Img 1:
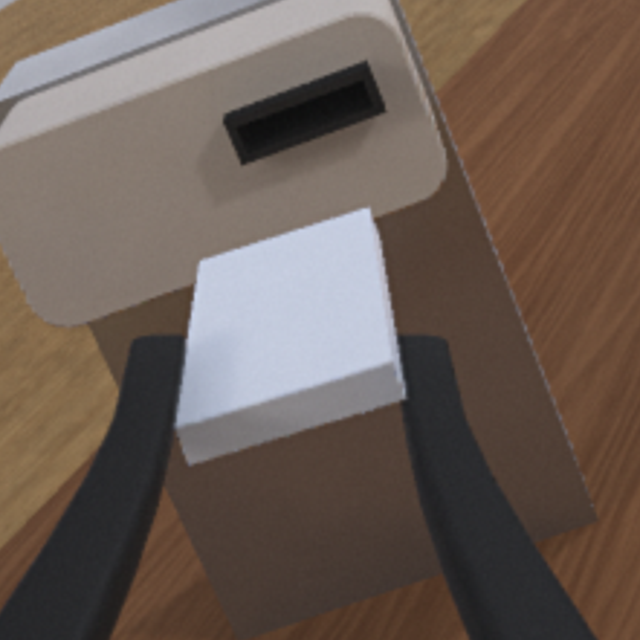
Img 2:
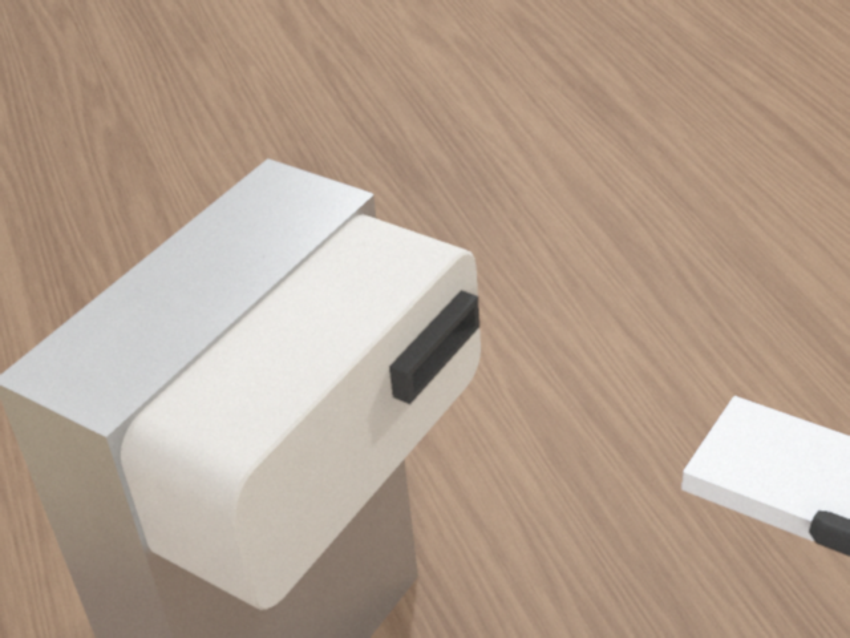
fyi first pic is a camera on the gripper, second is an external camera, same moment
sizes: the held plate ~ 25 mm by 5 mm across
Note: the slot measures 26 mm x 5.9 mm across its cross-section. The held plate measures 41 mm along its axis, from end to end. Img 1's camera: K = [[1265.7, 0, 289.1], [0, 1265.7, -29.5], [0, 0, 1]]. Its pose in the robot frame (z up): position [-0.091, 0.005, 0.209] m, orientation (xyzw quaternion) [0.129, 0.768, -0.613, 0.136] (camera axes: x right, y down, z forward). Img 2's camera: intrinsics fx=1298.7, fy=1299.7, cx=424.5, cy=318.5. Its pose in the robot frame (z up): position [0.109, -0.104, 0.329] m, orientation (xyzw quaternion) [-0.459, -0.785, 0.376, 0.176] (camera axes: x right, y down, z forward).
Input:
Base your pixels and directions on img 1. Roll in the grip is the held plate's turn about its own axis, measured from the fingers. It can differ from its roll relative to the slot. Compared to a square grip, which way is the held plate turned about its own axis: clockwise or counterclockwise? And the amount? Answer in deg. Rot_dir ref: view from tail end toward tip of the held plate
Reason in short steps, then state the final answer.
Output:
Across its tip, its midline runs from (205, 275) to (374, 222)
Square in the fingers, that would run from (200, 249) to (378, 249)
So it's rolled about 19° counterclockwise
Final answer: counterclockwise, 19 degrees

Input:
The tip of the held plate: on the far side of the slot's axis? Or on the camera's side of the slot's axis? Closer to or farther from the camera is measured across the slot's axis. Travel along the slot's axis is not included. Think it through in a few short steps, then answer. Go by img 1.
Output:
Img 1: tip at (289, 249), slot at (304, 117)
Img 2: tip at (708, 441), slot at (444, 349)
Let g be the gap along the axis, d the offset away from img 1's camera, and s the offset to the right in img 1
s ≈ -2.6 mm
In img 1 it looks 18.3 mm out along the axis: 0.34 g + 0.94 d + 0.01 s = 18.3
In img 2 it looks 55.9 mm out along the axis: 0.9 g + 0.2 d + 0.38 s = 55.9
Solving: g = 64.0 mm, d = -3.7 mm
Final answer: camera's side

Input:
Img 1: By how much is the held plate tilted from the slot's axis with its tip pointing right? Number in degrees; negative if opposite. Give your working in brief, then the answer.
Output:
Tip at (289, 249)
30 mm back along its center line: (289, 359)
If it were straight, that would be at (288, 362)
The difference has a component of 0.9 px right
At about 8.52 px/mm, that's 0.9 / 8.52 = 0.1 mm
Its tail end leans asin(0.1 / 30) = 0° that way
Final answer: 0
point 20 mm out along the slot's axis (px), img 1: (305, 156)
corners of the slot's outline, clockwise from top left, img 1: (235, 127), (362, 79), (373, 107), (247, 154)
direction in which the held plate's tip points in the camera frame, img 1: [0.00, -0.22, 0.98]
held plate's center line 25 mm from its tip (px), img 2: (830, 486)
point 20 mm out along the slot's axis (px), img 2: (521, 379)
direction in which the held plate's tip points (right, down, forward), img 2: [-0.84, -0.30, 0.45]
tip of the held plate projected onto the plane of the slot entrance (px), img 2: (441, 338)
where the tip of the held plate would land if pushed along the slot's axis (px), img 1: (290, 99)

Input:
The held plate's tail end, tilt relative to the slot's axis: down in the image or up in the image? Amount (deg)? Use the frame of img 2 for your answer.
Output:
up, 1 degree

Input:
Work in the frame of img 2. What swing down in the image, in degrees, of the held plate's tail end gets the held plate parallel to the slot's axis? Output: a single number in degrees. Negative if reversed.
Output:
1

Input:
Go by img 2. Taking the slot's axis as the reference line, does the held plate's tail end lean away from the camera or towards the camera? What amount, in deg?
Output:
0 degrees

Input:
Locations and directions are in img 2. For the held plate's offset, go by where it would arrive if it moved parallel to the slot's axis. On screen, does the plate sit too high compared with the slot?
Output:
Yes

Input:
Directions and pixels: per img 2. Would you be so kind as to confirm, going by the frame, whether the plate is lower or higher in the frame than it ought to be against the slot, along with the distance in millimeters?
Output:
Higher, 2.0 mm
